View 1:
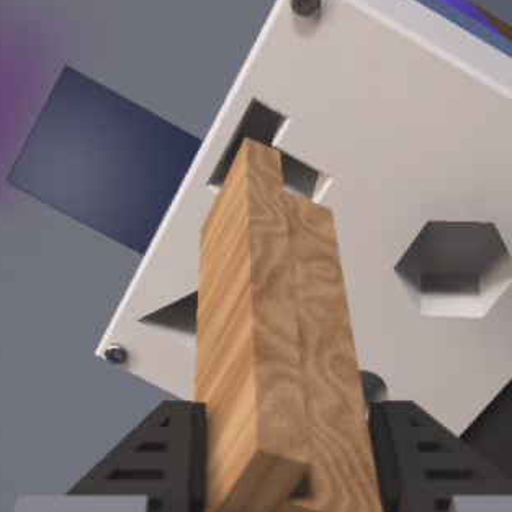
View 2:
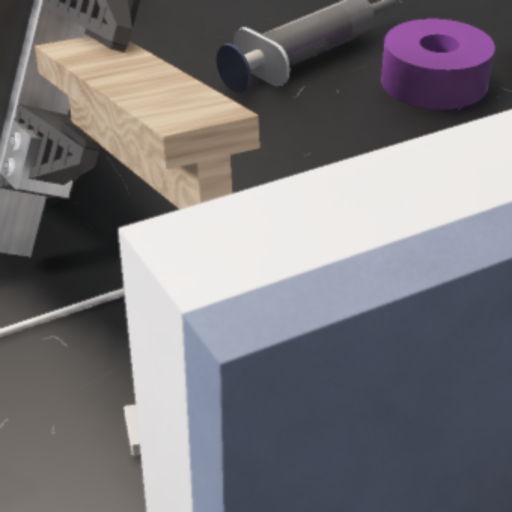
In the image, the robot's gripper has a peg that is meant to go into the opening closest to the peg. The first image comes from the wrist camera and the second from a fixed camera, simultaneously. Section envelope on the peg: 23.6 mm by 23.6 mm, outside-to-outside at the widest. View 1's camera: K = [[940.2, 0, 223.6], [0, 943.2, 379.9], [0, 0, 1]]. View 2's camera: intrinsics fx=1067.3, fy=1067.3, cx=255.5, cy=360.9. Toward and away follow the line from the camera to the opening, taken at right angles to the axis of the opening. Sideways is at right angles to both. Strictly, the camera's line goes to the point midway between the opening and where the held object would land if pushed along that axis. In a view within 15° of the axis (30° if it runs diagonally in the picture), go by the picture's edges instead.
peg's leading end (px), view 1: (273, 205)

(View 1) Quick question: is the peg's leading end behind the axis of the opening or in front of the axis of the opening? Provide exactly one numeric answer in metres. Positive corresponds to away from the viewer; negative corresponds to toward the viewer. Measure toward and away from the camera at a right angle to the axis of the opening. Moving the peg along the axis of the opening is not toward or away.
-0.0064

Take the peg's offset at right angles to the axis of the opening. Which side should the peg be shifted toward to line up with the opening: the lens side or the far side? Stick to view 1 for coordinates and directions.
the far side
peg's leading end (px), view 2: (214, 175)

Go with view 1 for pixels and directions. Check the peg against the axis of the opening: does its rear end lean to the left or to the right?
right

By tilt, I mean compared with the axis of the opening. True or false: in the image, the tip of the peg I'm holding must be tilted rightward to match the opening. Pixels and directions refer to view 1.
True
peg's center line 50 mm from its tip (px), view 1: (284, 353)
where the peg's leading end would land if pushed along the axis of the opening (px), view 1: (290, 148)

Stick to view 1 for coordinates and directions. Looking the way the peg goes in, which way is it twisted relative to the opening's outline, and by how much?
Counterclockwise, 3°

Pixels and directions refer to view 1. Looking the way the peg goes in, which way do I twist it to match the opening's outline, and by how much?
Clockwise, 3°
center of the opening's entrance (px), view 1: (275, 169)
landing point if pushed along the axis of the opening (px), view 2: (284, 250)
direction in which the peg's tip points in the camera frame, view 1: [0.00, -0.65, 0.76]
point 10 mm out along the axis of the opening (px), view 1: (270, 186)

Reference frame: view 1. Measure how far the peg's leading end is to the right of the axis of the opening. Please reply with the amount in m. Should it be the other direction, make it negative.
0.0019

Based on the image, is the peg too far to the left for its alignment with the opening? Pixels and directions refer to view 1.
No

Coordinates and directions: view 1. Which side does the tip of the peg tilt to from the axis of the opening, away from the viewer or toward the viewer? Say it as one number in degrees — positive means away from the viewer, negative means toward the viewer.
-2

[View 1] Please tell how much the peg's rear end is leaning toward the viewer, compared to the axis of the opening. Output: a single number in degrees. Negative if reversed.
-2
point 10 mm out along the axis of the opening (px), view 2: (288, 215)
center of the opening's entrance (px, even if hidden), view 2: (312, 239)
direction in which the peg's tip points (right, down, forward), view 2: [0.47, 0.45, -0.76]
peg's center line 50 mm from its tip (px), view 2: (130, 115)
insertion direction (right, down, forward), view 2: [0.48, 0.60, -0.64]

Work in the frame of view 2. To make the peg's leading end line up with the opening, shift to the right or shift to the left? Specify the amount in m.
right, 0.0058 m
